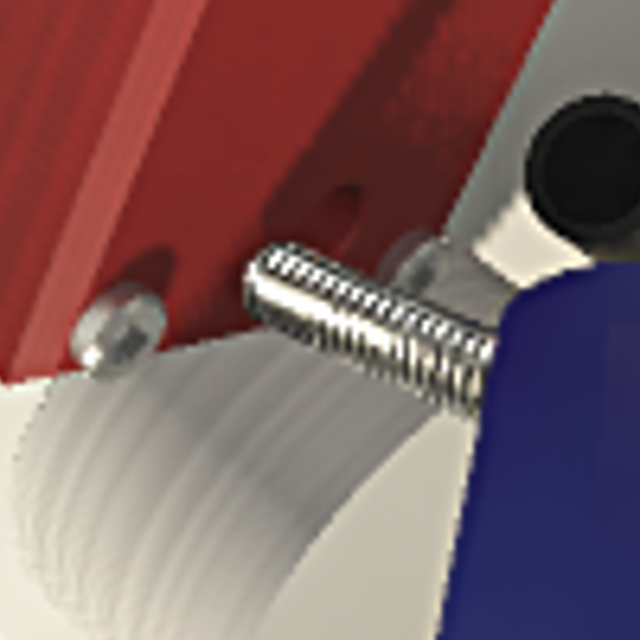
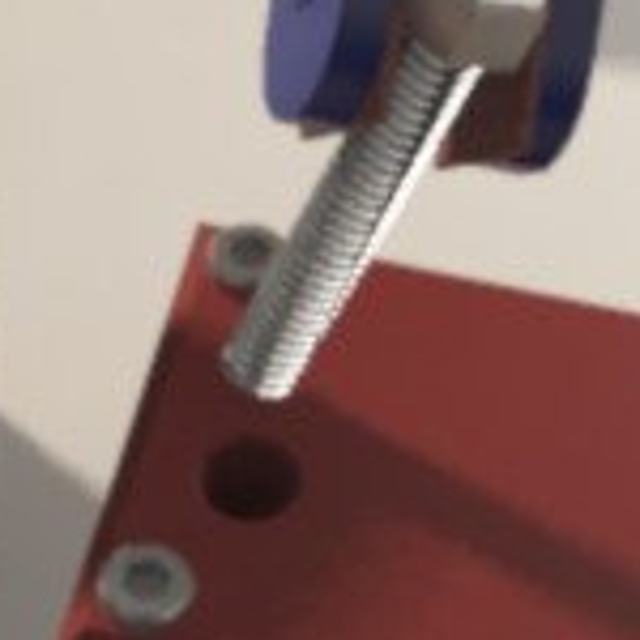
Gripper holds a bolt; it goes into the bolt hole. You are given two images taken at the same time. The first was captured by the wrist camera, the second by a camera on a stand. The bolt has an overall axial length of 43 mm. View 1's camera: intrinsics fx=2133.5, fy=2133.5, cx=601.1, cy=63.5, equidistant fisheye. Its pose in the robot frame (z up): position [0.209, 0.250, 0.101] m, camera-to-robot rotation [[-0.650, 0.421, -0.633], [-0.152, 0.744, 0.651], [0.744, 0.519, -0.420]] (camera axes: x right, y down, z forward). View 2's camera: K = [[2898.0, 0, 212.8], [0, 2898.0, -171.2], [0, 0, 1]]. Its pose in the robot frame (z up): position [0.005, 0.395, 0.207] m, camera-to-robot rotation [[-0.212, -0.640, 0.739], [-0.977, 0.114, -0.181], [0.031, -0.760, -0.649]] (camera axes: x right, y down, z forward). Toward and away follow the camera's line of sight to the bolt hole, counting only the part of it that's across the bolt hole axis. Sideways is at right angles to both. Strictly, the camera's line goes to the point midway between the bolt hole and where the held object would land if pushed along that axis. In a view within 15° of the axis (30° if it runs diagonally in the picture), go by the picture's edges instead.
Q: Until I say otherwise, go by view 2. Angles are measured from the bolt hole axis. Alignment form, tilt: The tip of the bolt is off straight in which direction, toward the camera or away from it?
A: The tip is off straight by 4° toward the camera.

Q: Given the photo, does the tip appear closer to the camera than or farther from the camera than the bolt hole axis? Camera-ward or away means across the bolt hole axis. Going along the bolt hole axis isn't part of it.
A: Farther

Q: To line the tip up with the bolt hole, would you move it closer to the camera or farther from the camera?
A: Closer

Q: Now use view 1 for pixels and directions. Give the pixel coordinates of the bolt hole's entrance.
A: (328,231)

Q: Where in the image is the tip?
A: (272,281)

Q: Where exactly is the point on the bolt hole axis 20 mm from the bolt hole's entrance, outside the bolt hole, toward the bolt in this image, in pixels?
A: (536,397)

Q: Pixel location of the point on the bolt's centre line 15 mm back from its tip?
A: (433,353)

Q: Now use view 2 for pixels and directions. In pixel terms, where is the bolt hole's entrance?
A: (247,477)

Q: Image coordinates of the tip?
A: (256,369)

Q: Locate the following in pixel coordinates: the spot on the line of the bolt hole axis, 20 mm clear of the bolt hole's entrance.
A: (258,301)

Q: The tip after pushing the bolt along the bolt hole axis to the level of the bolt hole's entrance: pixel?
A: (255,390)

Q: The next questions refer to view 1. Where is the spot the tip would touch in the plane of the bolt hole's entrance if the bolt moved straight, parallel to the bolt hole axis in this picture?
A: (247,260)

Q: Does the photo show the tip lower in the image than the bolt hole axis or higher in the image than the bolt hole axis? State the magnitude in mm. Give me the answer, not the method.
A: Lower, 5.1 mm

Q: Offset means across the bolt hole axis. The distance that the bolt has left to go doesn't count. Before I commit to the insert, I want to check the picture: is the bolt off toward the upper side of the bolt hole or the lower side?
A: It's off toward the lower side in the picture.

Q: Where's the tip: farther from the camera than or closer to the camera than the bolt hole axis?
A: Closer

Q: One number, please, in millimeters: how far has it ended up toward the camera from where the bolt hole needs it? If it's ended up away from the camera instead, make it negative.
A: +6.4 mm
